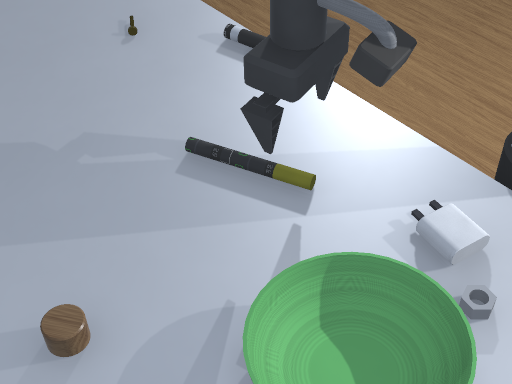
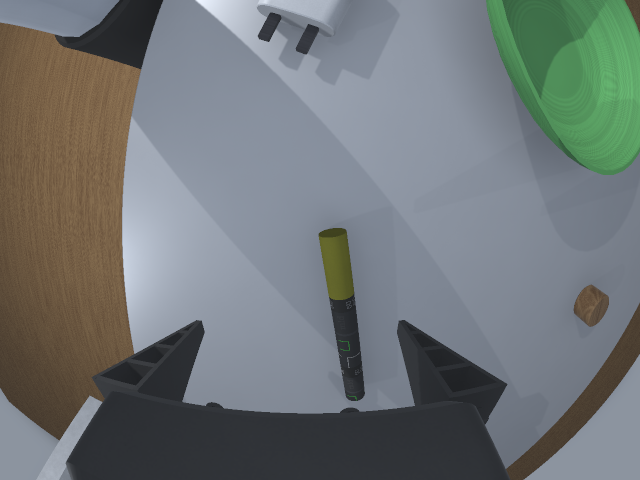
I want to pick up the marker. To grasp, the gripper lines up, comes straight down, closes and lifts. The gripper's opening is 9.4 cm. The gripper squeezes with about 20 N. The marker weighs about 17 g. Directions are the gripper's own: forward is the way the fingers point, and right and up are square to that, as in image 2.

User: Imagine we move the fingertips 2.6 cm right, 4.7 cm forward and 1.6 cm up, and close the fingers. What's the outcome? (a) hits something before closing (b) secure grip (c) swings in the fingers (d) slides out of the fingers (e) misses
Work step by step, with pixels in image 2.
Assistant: Open fingertips: (267, 258) and (421, 255)
Their height above the table: 0.8 cm
Way in: clear.
The fingers overlap it by 0.8 cm from their tips.
Width at the pads: 1.6 cm
Once gripped, the pads press on it about 5° from head-on.
Weight: about 17 g
Center of mass: (346, 329), 5.4 cm horizontally from the middle of where it's gripped
The pads can hold that.
Answer: b

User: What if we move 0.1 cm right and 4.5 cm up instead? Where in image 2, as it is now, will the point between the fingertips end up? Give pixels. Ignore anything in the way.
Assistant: (294, 237)

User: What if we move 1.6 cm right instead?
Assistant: (333, 329)
